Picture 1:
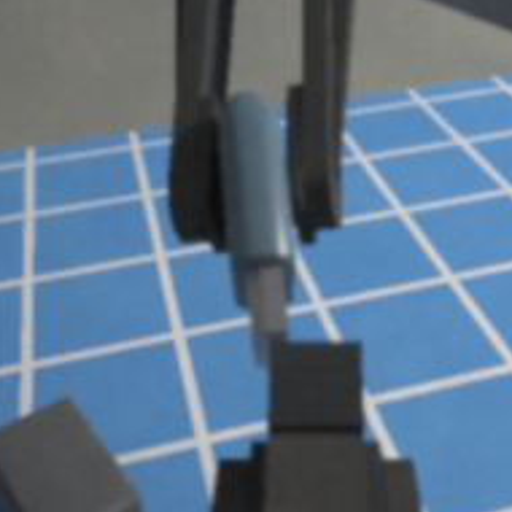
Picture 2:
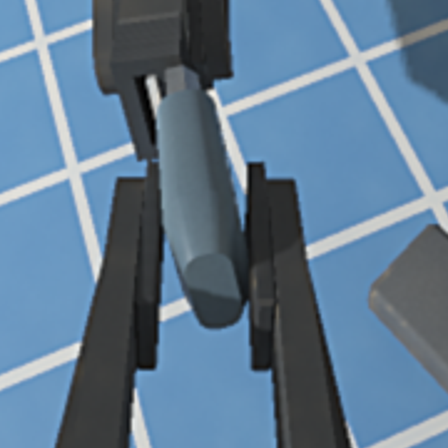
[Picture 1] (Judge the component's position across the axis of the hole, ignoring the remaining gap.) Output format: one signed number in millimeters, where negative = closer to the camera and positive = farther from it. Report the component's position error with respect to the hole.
-2.0
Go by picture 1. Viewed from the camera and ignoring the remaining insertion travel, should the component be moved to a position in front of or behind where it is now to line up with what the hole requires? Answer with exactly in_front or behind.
behind
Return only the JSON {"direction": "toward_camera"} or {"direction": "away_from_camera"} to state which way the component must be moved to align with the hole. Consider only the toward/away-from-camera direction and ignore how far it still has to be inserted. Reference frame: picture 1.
{"direction": "away_from_camera"}
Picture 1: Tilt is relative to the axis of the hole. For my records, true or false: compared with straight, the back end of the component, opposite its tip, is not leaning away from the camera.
True
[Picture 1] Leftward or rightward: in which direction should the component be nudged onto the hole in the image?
Rightward
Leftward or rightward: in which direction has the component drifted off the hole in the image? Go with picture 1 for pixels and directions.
Leftward
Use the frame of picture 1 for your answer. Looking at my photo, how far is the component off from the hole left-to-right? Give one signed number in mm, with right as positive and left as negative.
-5.6 mm
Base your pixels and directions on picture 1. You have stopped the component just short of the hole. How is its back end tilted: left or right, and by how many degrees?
Left, 7°
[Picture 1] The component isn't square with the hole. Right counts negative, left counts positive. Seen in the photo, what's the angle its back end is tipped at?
7°
